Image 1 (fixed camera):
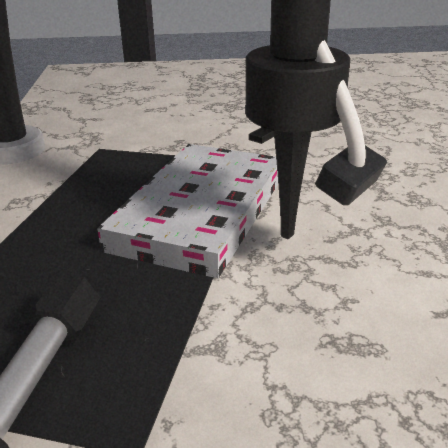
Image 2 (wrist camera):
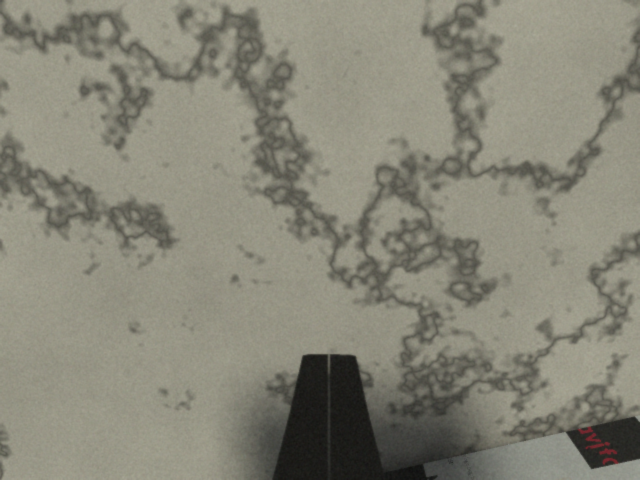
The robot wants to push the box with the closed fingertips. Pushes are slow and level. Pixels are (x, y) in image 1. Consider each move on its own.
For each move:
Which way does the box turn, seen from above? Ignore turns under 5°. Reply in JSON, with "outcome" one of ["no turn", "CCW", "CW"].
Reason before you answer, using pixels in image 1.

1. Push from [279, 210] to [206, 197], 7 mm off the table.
Center of mass: [200, 200]
Looking along the push, its line passes 20 mm right of the center of mass.
Pushing on the right turns it counterclockwise.
Answer: {"outcome": "CCW"}

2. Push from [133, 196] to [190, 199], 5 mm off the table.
Center of mass: [200, 200]
Looking along the push, its line passes 17 mm left of the center of mass.
Pushing on the left turns it clockwise.
Answer: {"outcome": "CW"}

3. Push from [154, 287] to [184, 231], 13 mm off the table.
Center of mass: [200, 200]
Looking along the push, its line passes 1 mm left of the center of mass.
That leaves almost no lever to turn it.
Answer: {"outcome": "no turn"}
